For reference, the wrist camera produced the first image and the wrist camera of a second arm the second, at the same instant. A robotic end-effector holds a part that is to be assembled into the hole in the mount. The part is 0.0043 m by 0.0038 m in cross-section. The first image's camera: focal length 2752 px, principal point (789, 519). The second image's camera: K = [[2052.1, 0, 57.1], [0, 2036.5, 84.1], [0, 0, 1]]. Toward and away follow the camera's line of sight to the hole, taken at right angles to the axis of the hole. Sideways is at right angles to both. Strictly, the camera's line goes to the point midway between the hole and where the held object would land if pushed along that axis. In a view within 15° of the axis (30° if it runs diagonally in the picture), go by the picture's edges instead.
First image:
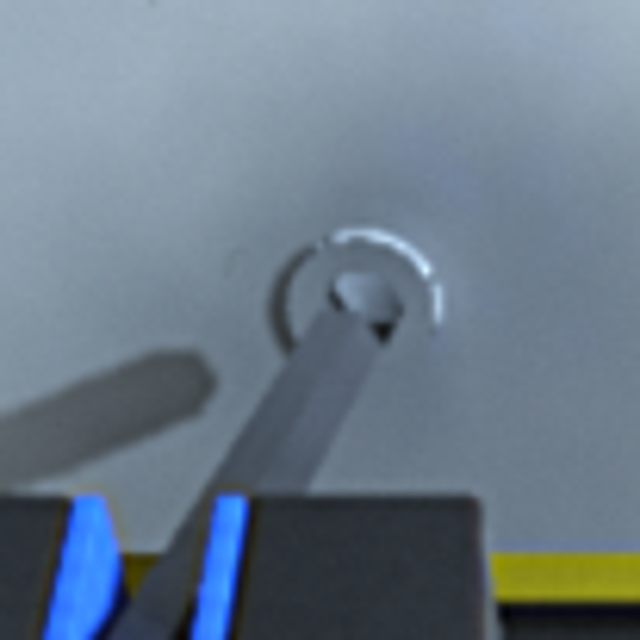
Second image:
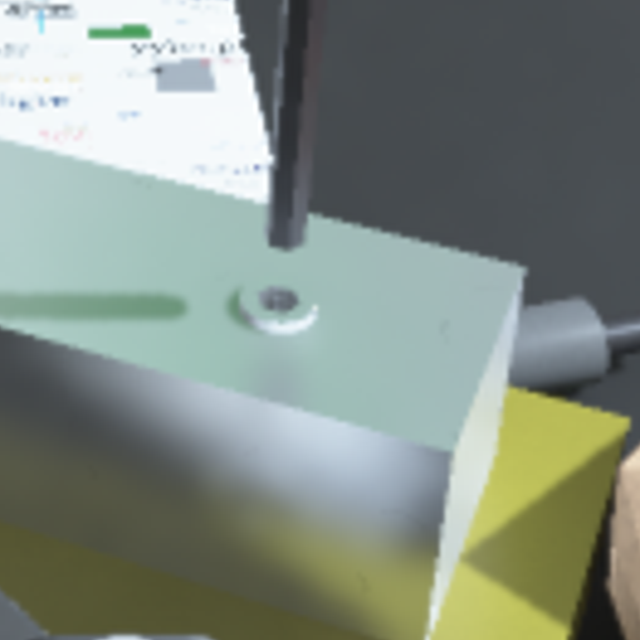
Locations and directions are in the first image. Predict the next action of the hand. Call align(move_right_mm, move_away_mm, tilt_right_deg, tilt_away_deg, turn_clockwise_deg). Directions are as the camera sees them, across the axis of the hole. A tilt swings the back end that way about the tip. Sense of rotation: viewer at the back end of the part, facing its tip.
align(-0.1, 0.1, 0, 0, 0)
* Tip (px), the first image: (341, 346)
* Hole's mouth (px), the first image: (361, 309)
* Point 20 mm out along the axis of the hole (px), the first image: (299, 415)
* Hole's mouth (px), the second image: (278, 299)
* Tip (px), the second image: (284, 240)
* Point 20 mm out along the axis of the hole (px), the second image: (291, 143)
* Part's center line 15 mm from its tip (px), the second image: (294, 120)
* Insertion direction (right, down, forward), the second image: [0.00, 0.84, 0.54]
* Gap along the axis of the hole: 7.8 mm
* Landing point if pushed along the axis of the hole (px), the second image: (279, 299)
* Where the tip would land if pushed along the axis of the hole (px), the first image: (363, 308)
